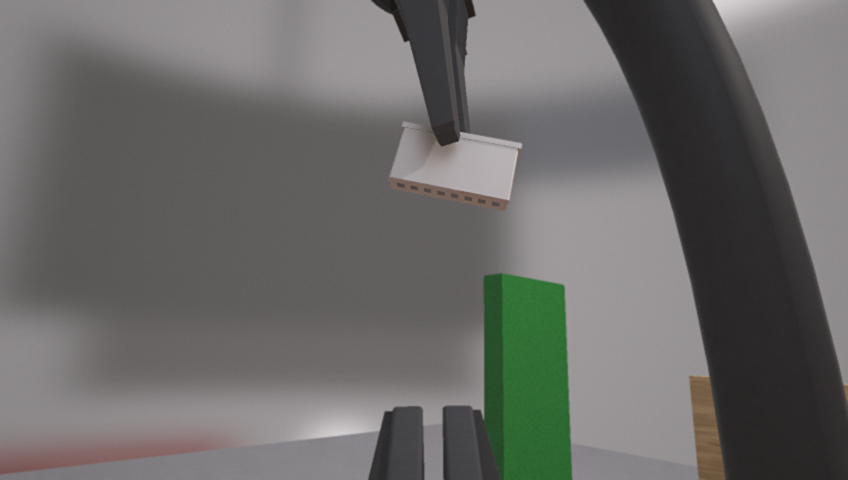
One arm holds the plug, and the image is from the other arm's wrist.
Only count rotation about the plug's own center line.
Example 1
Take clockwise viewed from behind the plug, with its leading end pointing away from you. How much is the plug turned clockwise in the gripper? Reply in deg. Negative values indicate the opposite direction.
-20
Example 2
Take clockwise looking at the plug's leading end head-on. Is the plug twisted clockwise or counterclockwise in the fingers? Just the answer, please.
Clockwise
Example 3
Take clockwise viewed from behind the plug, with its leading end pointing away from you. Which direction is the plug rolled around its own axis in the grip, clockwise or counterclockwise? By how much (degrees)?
20° counterclockwise
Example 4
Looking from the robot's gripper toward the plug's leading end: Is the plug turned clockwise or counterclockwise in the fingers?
Counterclockwise
